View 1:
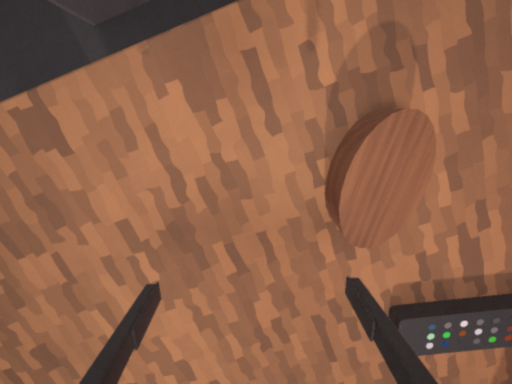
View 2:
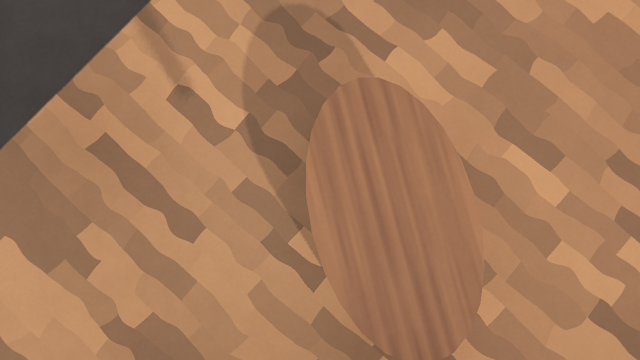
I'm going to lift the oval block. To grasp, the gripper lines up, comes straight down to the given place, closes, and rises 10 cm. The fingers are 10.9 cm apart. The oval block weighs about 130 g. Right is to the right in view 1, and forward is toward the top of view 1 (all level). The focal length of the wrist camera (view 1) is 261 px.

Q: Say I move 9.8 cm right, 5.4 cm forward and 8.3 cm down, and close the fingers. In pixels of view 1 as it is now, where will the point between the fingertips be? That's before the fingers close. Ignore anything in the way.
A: [368, 167]

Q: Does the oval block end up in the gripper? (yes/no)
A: yes
